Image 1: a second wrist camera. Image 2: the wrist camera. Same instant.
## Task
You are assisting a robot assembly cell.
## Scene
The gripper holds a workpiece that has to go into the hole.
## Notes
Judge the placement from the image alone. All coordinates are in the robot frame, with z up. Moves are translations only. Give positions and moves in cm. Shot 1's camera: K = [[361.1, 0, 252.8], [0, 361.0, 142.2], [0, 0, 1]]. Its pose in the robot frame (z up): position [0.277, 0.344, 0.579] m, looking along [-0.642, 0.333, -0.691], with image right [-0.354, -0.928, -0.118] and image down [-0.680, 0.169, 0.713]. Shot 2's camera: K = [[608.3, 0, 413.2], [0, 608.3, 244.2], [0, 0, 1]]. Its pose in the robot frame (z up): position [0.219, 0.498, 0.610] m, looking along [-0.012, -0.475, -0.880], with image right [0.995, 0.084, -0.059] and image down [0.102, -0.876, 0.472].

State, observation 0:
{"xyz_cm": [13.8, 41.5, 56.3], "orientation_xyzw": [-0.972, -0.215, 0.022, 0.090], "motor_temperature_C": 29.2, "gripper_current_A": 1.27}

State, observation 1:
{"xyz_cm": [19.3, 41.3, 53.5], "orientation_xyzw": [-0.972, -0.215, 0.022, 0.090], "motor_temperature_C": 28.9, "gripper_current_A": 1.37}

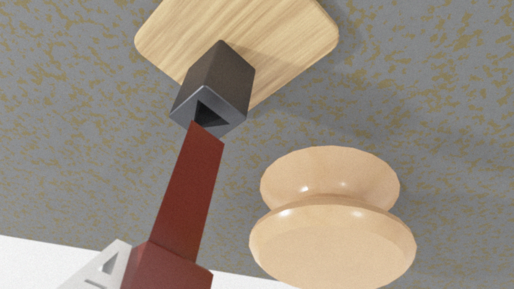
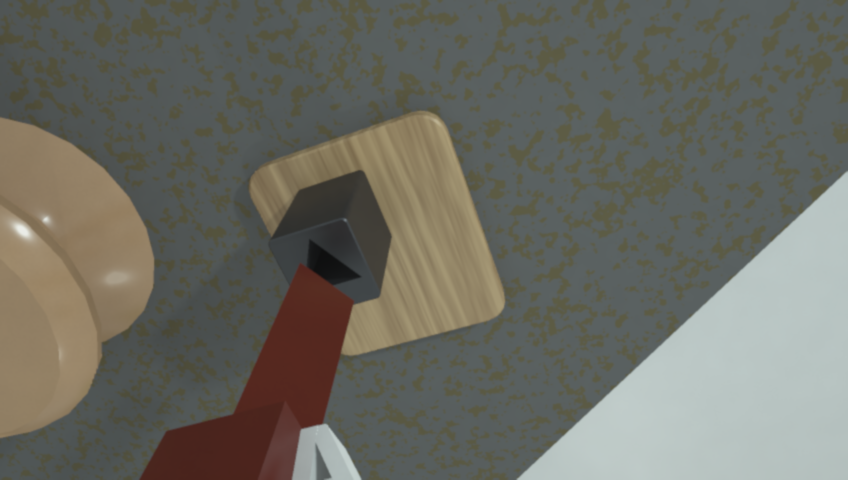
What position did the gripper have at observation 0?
[13.8, 41.5, 56.3]
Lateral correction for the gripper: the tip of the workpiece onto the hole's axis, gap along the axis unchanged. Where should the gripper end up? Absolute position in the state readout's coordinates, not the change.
[19.3, 41.3, 53.5]
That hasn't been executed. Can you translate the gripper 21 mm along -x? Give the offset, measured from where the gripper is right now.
[-2.1, 0.0, 0.0]
